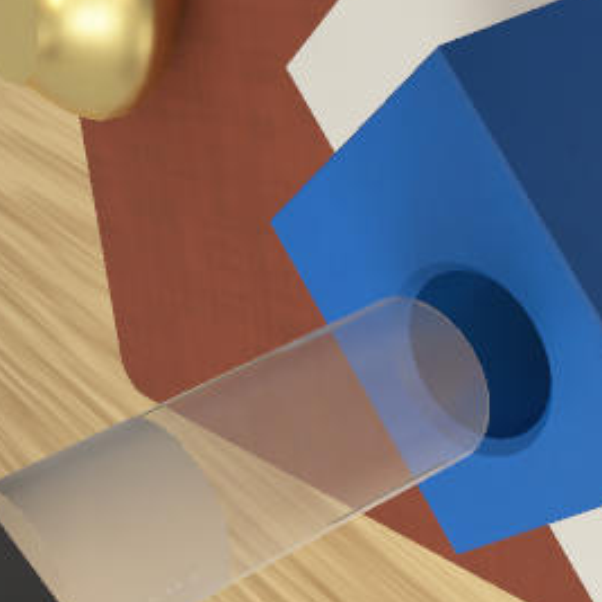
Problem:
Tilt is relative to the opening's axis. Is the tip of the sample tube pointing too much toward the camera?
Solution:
No
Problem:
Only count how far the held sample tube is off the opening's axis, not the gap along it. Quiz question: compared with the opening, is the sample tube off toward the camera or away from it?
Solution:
Toward it
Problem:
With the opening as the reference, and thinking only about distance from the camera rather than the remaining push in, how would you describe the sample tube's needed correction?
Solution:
Further from the camera
